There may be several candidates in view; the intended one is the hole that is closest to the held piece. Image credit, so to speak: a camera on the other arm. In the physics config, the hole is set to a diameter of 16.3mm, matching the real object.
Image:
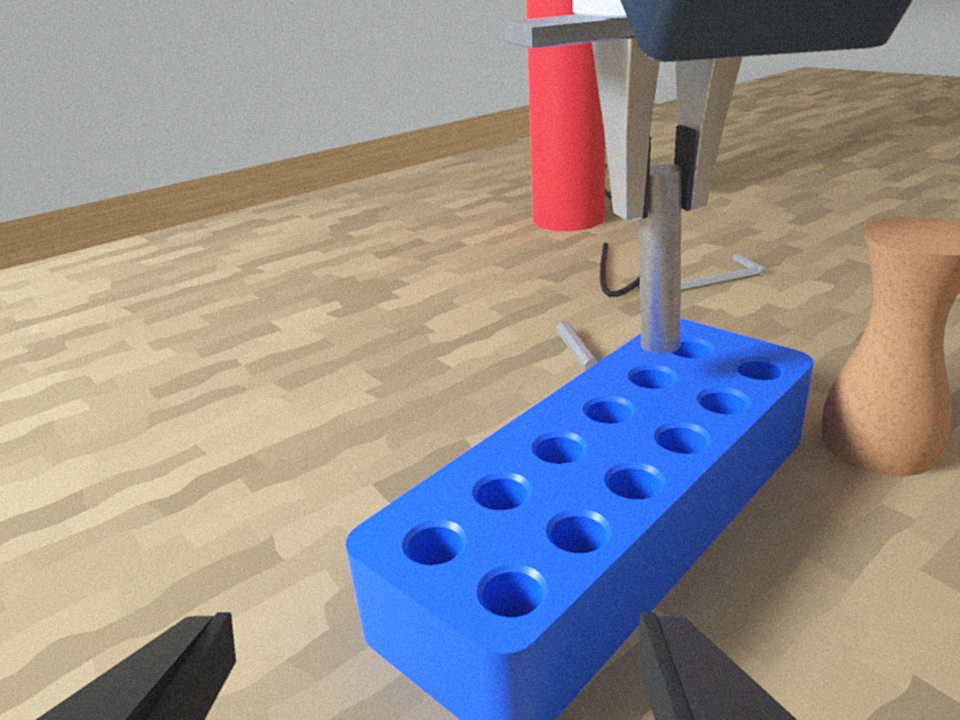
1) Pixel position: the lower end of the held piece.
[660, 345]
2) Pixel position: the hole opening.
[652, 376]
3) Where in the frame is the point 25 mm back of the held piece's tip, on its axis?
[660, 282]
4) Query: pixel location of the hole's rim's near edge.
[651, 386]
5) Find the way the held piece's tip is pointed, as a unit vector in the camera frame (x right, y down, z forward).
[0.12, 0.88, 0.46]
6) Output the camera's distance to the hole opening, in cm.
29.9 cm
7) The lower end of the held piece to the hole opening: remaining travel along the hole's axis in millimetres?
16.4 mm
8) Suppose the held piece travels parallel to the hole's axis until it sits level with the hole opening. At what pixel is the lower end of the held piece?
[658, 382]
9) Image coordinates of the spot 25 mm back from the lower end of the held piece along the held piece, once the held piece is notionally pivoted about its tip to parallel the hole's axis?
[664, 283]
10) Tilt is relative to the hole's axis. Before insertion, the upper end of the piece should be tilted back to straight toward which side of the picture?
Right
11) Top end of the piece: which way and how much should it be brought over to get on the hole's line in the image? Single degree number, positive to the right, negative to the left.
3°
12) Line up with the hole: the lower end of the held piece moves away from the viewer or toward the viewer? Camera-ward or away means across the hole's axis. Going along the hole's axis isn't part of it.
Away
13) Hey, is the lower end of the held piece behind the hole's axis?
No
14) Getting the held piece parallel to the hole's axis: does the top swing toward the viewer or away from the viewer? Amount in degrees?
Toward, 1°
